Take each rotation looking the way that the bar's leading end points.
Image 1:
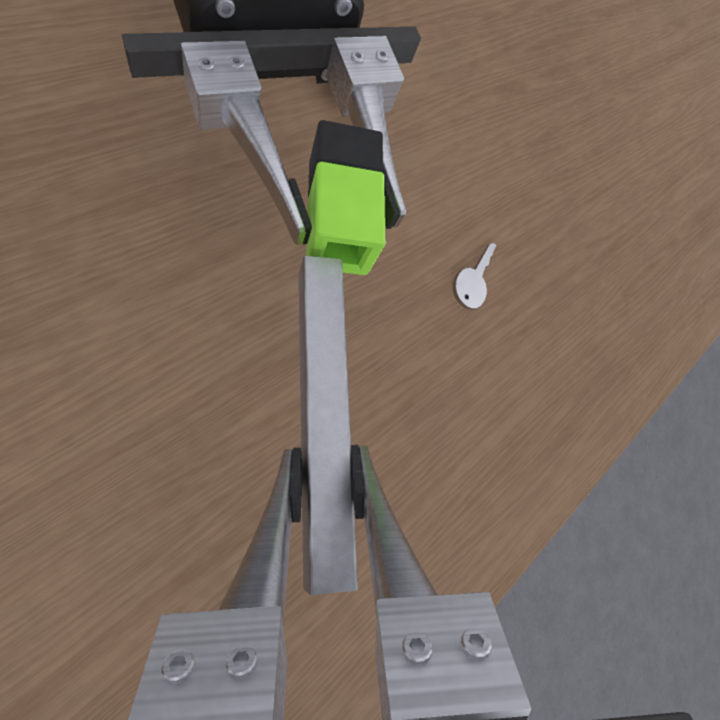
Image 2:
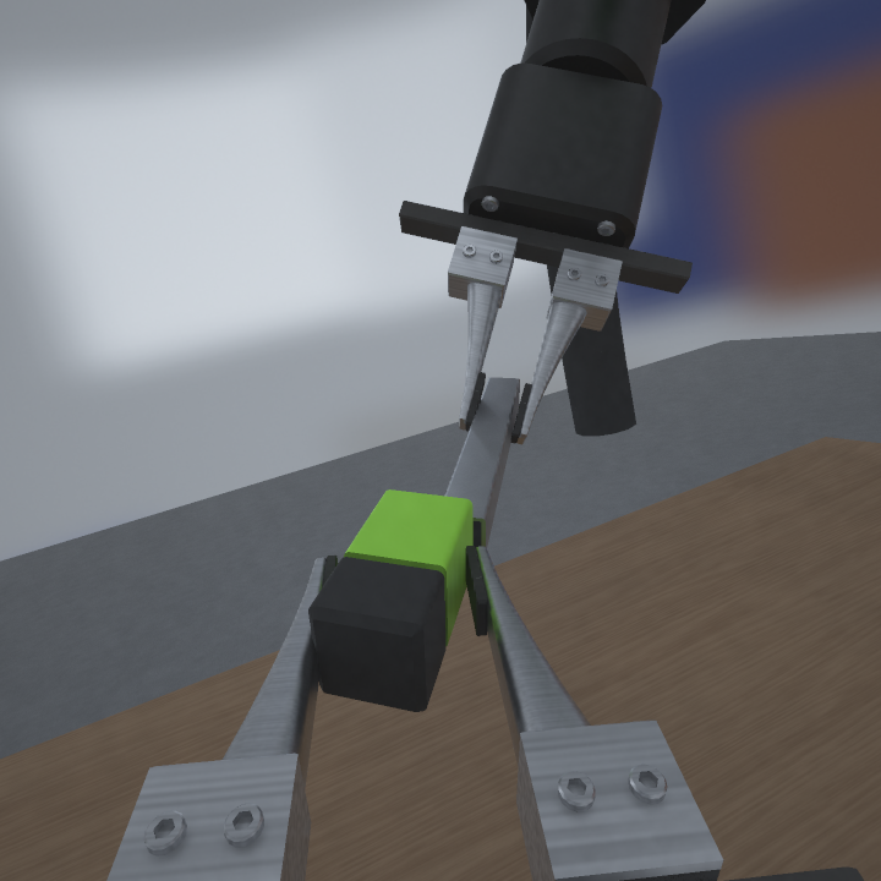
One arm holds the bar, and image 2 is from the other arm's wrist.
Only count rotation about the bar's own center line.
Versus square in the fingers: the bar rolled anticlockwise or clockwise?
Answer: Clockwise
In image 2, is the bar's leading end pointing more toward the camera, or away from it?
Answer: Toward
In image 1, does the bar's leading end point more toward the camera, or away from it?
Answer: Away
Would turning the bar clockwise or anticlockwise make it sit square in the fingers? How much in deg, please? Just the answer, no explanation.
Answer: Anticlockwise, 12°
